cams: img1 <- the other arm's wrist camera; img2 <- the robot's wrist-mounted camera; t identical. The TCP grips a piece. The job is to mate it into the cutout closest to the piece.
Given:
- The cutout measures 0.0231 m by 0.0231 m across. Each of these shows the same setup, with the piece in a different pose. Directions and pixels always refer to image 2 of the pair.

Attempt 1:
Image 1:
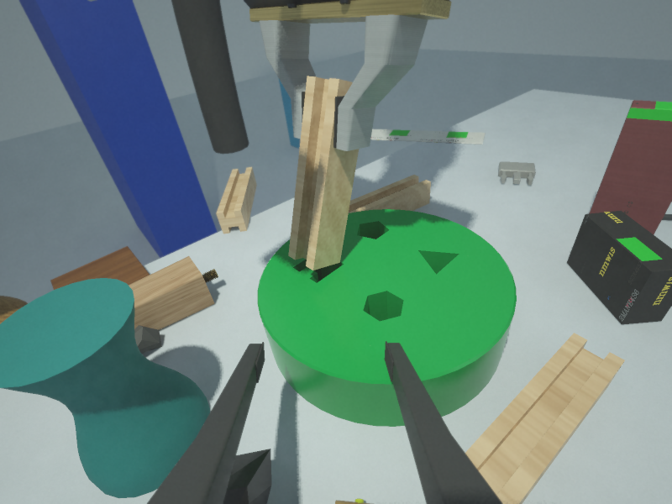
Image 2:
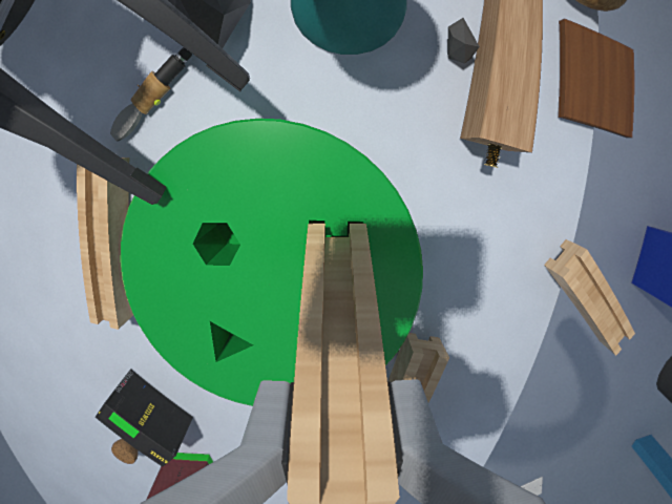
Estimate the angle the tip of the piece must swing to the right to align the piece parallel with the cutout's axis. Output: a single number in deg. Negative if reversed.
-1

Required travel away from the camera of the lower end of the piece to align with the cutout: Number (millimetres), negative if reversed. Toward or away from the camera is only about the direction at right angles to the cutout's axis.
+1.7

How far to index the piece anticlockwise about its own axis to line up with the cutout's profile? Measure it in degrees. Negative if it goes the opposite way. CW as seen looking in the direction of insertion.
-2

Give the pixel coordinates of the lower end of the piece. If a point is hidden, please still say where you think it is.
x=337, y=247

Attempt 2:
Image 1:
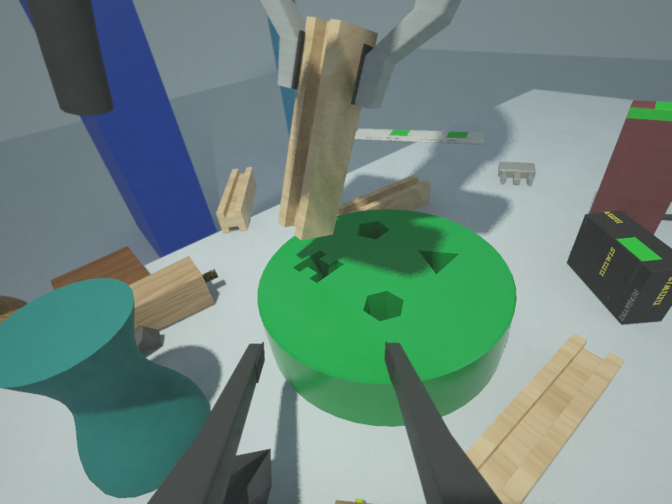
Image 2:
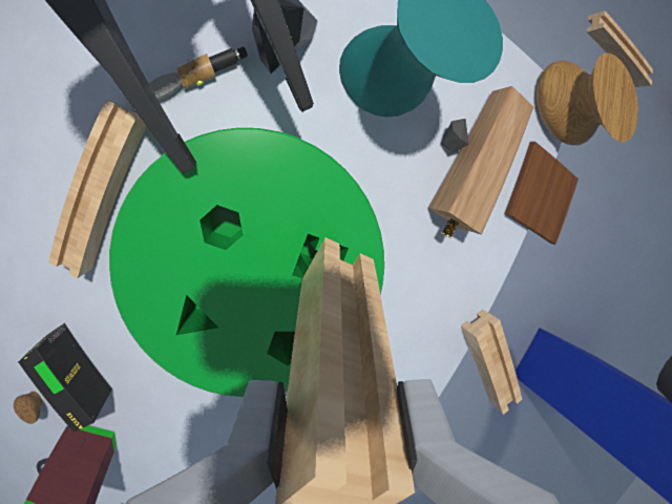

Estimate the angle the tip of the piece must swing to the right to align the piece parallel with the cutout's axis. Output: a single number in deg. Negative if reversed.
-12

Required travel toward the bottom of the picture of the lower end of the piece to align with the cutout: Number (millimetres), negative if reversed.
+4.0

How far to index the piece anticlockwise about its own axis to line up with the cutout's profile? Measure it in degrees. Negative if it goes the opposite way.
+3

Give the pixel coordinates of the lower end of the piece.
x=337, y=269

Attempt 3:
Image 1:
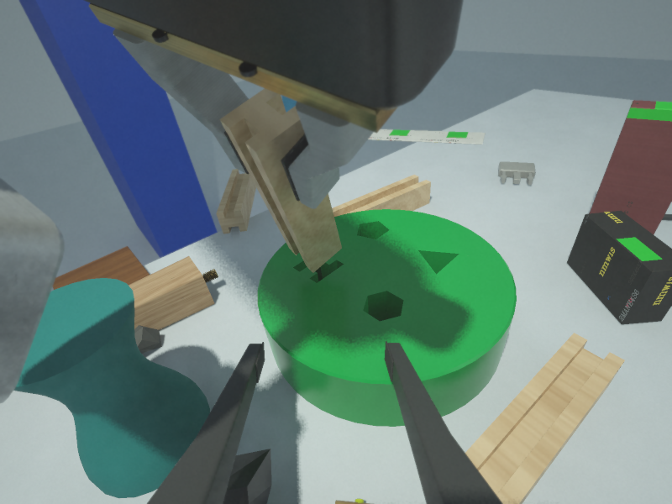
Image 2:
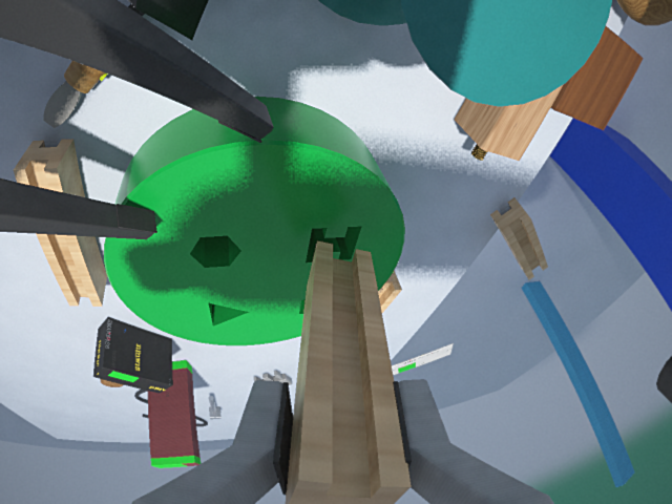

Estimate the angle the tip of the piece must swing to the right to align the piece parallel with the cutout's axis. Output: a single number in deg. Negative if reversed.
-8

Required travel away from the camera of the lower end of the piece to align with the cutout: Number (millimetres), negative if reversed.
+1.7

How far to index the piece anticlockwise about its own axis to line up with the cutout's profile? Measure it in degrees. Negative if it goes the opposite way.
+5

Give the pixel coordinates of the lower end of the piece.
x=337, y=269

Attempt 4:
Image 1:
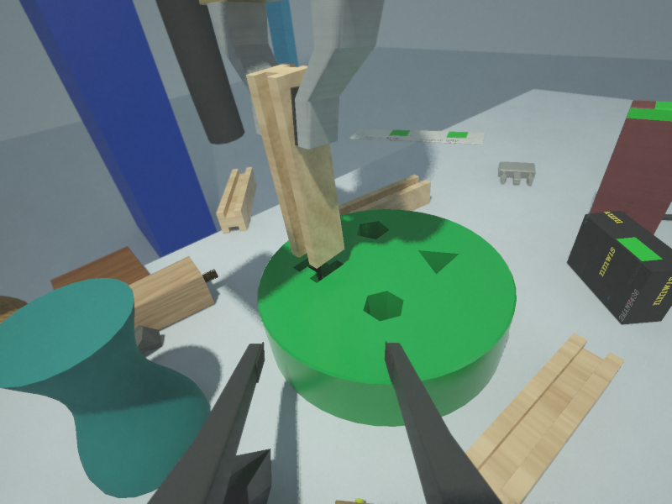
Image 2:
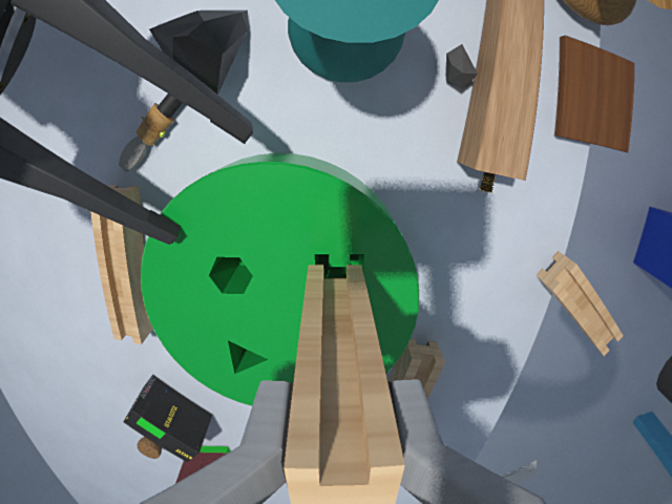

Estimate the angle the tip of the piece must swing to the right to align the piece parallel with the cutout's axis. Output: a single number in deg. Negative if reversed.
+1

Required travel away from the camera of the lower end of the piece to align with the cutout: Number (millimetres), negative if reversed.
-0.2

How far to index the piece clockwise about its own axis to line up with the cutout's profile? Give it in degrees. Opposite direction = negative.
0

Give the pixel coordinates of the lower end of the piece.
x=335, y=288
